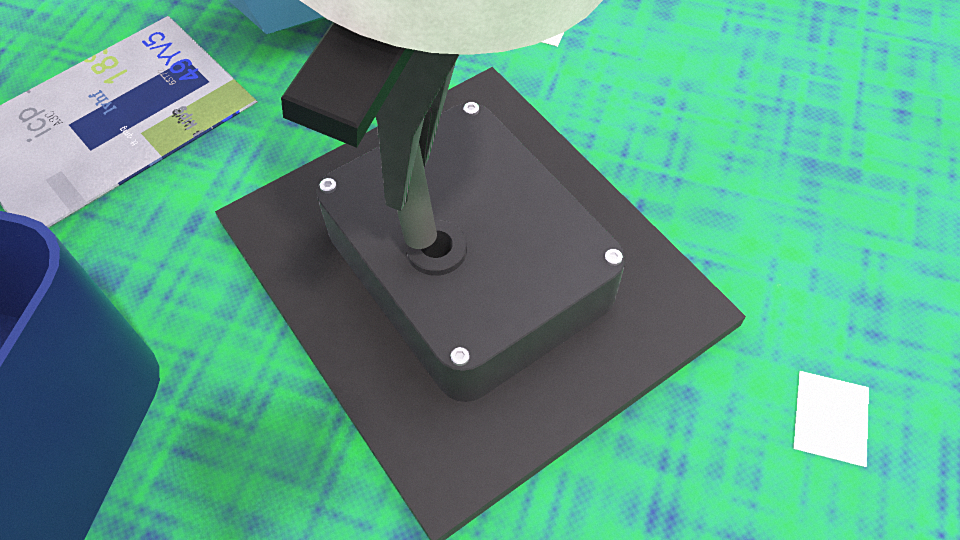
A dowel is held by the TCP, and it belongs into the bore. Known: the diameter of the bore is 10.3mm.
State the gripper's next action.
Swing the dowel's rear end 3° to the right and 4° toward the viewer, pivoting on its lower end. Move the dowel 4.5 mm to the right and 1.6 mm away from the viewer. Then slide it straight in.
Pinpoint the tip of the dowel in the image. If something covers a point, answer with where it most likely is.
(420, 235)
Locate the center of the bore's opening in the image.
(436, 244)
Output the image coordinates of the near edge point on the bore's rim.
(437, 257)
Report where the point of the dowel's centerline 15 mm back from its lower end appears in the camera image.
(413, 203)
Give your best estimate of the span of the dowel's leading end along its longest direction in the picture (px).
33
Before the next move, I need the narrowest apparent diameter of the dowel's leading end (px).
26
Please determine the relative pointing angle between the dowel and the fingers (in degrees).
15
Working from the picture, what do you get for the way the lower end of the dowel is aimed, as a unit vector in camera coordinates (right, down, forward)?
[0.08, 0.58, 0.81]
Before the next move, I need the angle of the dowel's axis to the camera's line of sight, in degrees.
39
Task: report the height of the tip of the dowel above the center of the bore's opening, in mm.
7.9
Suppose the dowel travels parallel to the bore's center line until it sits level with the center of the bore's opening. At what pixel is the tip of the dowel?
(422, 250)
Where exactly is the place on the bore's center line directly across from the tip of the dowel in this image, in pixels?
(434, 229)
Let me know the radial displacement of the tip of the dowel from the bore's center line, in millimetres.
4.8
